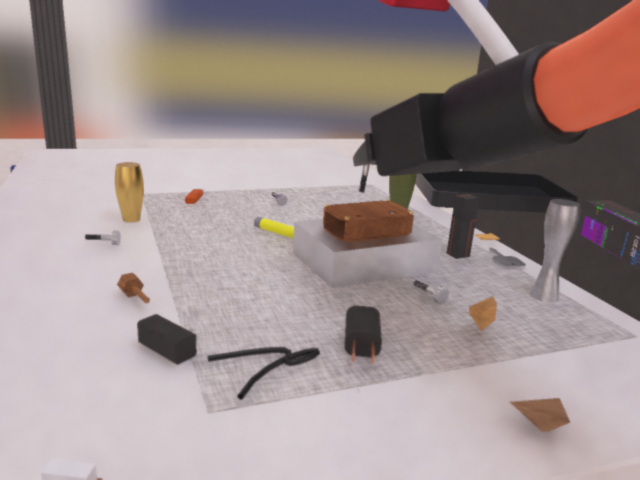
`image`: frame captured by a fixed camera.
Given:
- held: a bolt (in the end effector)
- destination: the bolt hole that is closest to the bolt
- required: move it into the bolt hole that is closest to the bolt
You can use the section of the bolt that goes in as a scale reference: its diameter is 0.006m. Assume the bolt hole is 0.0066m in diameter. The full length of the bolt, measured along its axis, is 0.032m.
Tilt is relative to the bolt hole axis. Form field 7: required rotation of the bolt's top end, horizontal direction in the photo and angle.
Left, 5°

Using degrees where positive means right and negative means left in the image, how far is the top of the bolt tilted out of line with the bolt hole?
5°

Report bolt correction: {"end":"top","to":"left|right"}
{"end":"top","to":"left"}
